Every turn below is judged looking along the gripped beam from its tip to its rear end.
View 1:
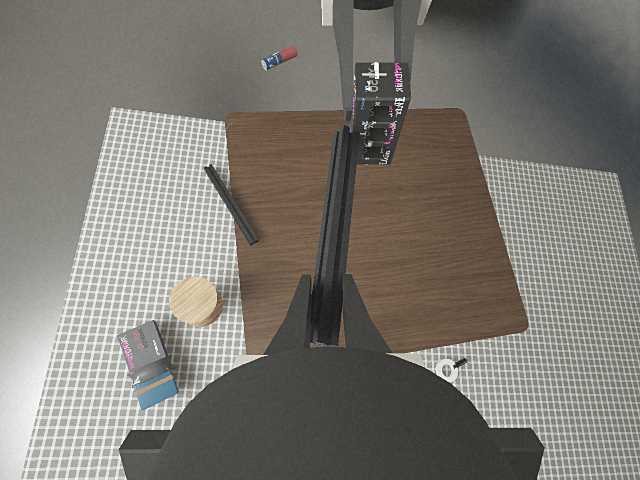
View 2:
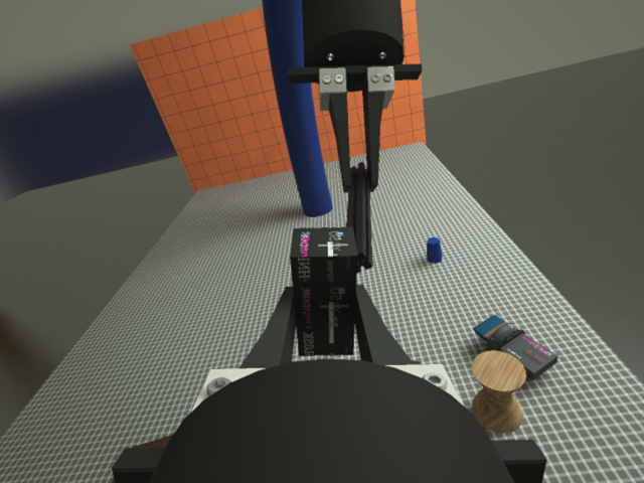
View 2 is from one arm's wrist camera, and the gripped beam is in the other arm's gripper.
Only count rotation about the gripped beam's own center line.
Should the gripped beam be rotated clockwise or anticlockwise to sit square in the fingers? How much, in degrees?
clockwise, 31 degrees

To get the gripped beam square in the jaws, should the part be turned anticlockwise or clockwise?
clockwise
